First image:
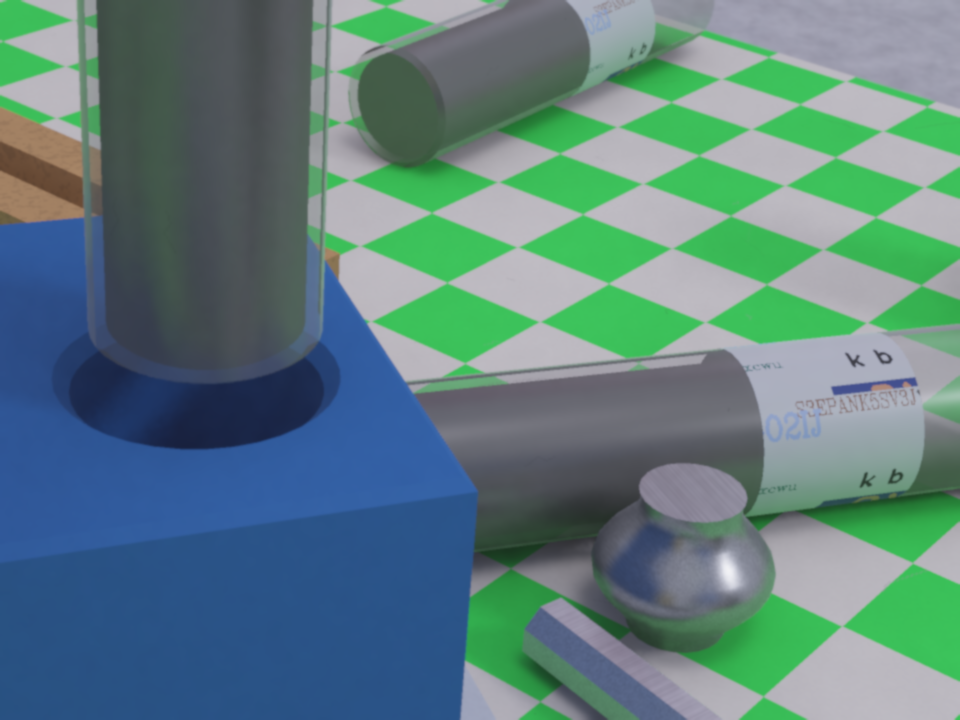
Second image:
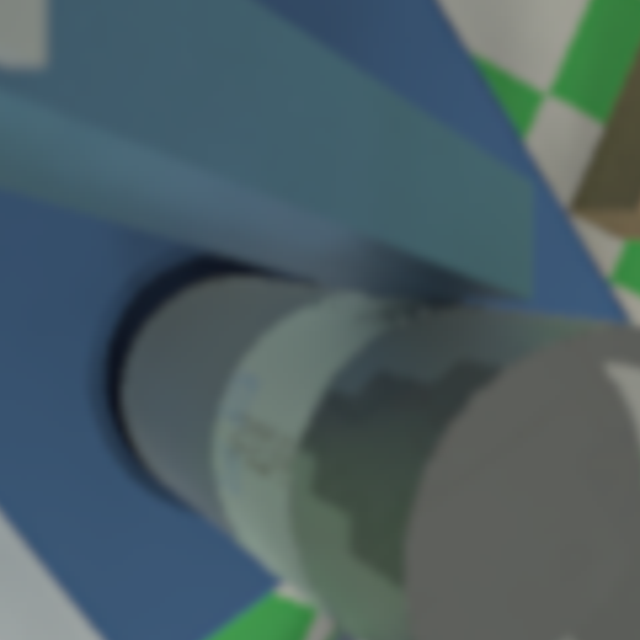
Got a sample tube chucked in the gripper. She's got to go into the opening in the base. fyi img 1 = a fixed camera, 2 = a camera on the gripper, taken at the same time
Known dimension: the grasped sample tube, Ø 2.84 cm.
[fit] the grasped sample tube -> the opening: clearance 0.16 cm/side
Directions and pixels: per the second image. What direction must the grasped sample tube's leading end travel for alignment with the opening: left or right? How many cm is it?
Right, 0.06 cm

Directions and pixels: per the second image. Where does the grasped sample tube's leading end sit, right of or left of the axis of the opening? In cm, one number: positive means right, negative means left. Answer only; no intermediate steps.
-0.06

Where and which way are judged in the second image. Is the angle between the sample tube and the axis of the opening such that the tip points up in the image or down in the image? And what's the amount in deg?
0°

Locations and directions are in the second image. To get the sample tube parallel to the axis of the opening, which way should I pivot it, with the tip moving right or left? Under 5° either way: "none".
none

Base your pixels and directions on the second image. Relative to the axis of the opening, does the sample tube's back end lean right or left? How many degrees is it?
0°

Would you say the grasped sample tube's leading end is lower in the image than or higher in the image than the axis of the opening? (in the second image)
Lower

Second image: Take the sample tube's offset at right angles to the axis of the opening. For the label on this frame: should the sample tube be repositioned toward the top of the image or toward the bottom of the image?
Top
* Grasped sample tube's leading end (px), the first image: [206, 331]
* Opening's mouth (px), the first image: [197, 374]
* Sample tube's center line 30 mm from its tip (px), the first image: [205, 103]
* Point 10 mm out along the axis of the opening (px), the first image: [197, 302]
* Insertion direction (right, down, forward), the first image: [-0.06, 0.87, 0.48]
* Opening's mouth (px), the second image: [237, 378]
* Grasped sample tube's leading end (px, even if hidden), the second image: [243, 394]
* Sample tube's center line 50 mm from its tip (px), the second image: [349, 439]
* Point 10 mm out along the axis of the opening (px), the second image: [254, 385]
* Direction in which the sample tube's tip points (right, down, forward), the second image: [-0.44, -0.13, 0.89]
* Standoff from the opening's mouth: 0.66 cm
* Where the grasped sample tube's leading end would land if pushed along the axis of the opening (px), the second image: [232, 389]
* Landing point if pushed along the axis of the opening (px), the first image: [206, 378]

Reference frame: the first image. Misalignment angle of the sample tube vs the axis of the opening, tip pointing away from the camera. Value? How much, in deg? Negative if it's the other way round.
0

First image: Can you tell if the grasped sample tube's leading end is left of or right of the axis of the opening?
Right
